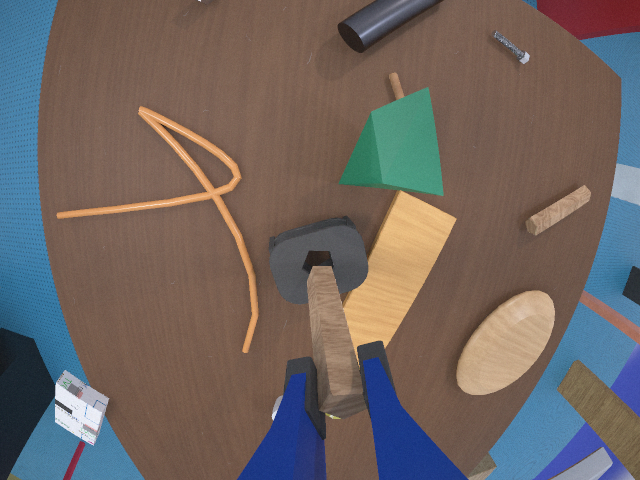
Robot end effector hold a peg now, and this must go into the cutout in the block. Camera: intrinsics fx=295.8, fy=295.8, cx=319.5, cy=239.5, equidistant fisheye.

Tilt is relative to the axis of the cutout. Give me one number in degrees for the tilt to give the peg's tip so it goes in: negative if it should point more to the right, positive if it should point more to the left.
+3.1°
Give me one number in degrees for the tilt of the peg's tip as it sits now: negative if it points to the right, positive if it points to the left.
-3.1°
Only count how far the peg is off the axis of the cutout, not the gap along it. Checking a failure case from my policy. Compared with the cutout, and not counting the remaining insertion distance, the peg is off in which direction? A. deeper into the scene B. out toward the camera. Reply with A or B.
A
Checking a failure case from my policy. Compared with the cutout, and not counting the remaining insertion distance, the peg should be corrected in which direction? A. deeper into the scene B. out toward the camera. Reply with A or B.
B
